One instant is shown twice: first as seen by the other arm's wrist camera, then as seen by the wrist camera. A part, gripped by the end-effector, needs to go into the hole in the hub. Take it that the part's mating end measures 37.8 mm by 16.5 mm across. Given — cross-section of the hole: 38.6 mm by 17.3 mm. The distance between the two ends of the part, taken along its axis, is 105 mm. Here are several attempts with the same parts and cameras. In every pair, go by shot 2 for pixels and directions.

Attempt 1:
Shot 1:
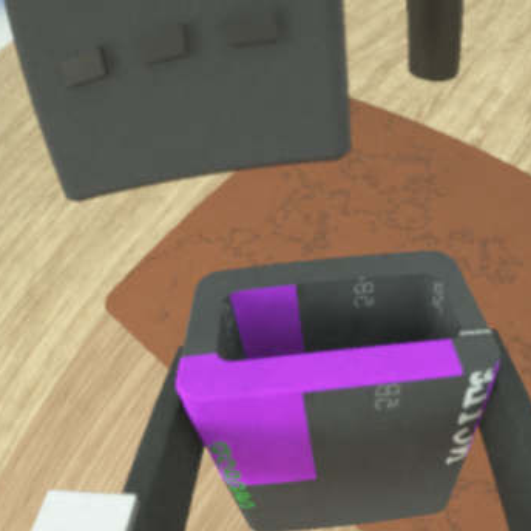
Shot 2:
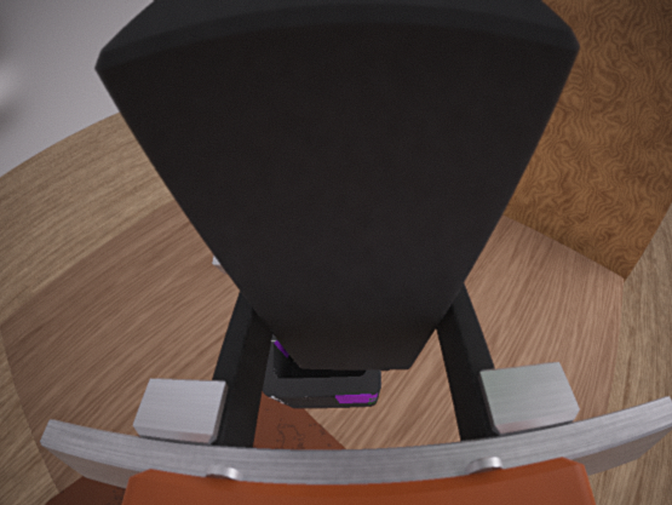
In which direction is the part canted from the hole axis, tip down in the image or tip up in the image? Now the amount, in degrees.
0 deg
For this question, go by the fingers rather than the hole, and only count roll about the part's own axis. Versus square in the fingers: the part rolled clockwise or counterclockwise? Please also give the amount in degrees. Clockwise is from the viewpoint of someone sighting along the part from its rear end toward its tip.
Clockwise, 3 deg
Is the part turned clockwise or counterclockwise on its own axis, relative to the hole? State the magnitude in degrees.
Clockwise, 3 deg
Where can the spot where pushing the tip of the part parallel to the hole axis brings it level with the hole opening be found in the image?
[357, 363]

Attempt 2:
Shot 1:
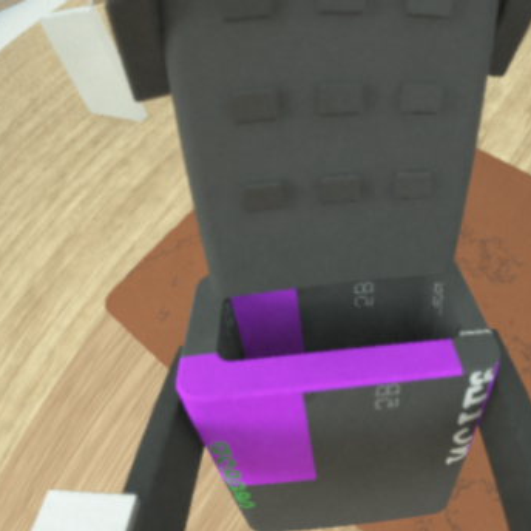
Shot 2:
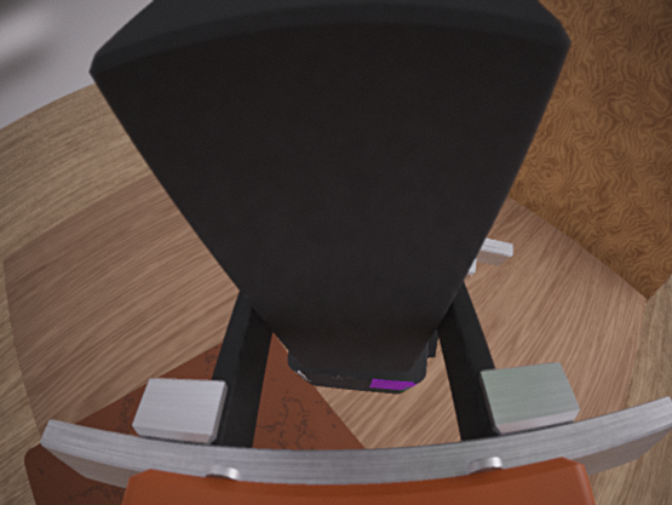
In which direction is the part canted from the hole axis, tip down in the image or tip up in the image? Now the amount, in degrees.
Down, 3 deg
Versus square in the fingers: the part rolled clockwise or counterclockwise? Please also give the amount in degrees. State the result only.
Clockwise, 4 deg
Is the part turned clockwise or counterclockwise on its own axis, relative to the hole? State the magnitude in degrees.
Counterclockwise, 4 deg
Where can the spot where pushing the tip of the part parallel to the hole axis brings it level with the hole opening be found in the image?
[356, 350]

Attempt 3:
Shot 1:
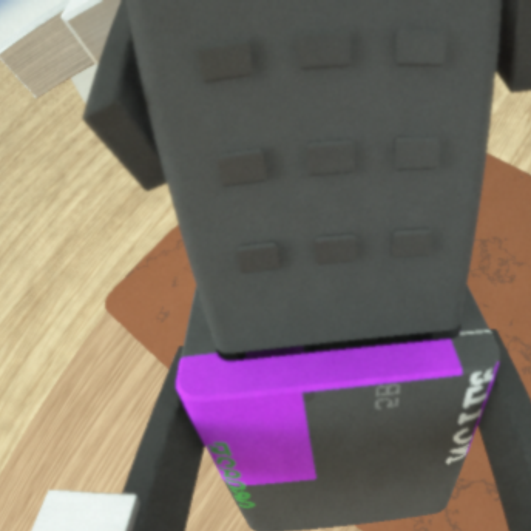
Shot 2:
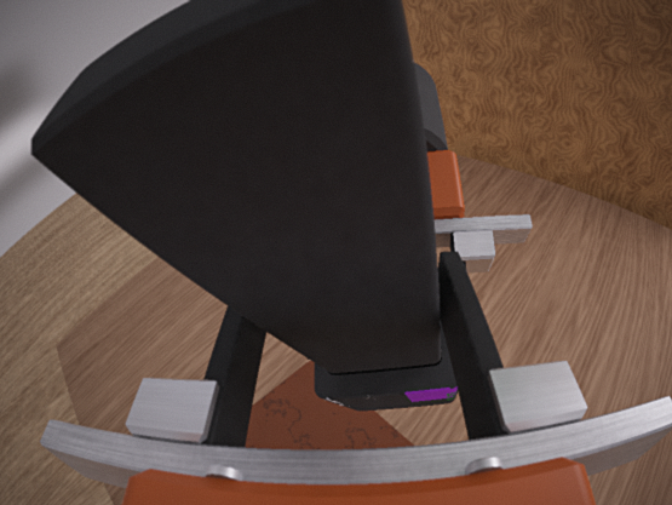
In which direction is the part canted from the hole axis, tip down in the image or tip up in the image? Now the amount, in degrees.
0 deg
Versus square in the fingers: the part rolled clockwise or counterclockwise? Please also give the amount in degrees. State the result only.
0 deg
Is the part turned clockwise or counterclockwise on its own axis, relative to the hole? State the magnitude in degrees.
0 deg
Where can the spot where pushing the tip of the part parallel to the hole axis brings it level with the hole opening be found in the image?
[382, 345]

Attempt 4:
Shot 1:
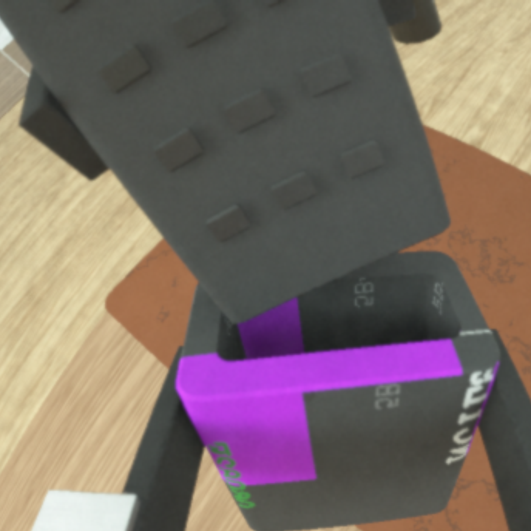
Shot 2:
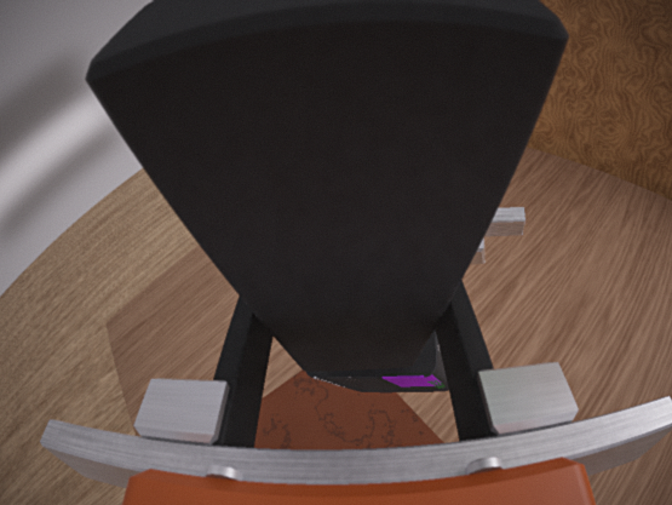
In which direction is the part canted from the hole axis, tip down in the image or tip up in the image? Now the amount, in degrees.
Down, 1 deg
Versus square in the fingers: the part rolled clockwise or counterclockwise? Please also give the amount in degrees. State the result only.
0 deg
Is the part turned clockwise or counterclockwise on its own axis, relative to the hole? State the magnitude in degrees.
Counterclockwise, 6 deg
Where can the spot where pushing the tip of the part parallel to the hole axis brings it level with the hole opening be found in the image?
[364, 350]

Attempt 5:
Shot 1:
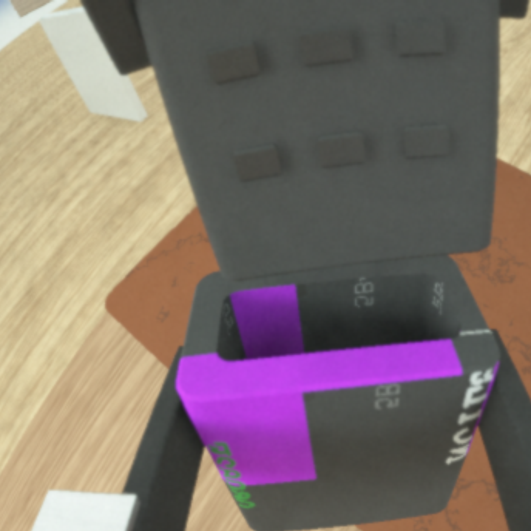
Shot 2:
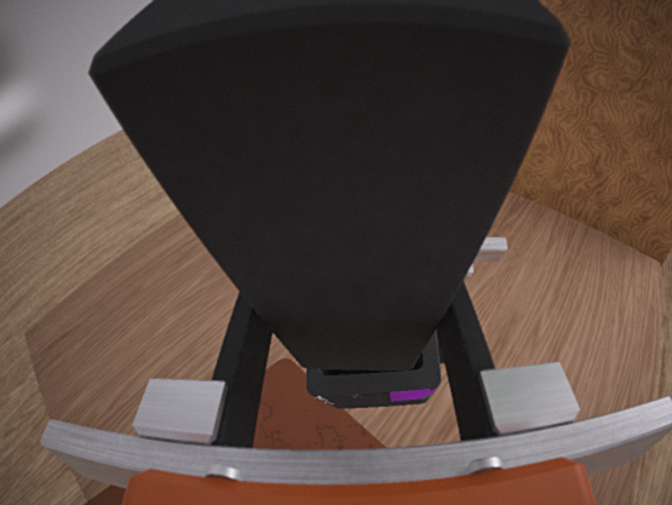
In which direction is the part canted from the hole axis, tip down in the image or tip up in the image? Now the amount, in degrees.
0 deg
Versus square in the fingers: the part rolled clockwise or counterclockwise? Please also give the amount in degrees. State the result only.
Clockwise, 4 deg
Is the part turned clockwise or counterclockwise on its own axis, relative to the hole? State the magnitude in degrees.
Clockwise, 4 deg
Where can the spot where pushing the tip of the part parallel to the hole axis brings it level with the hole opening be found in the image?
[361, 355]
